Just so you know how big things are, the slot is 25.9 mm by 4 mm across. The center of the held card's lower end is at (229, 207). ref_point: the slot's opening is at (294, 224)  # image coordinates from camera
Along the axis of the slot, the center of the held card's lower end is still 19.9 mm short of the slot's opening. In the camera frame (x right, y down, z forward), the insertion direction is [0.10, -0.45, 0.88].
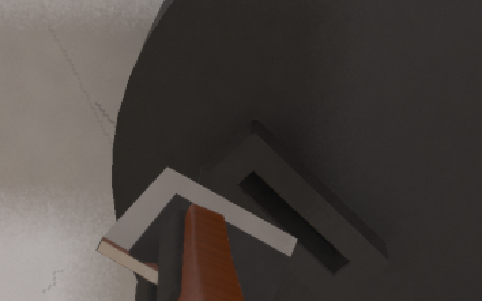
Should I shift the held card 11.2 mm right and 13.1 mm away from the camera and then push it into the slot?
No. Tilt the held card's back end 10° right and 6° away from the camera, pivoting on its leading end. Roll it 19° clockwise, as seen from its back end. Then make that move, and guide it straight in.
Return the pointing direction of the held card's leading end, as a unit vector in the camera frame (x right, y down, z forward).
[0.28, -0.35, 0.90]
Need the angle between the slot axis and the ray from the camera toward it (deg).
27
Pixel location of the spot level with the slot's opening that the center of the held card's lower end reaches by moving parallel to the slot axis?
(234, 158)
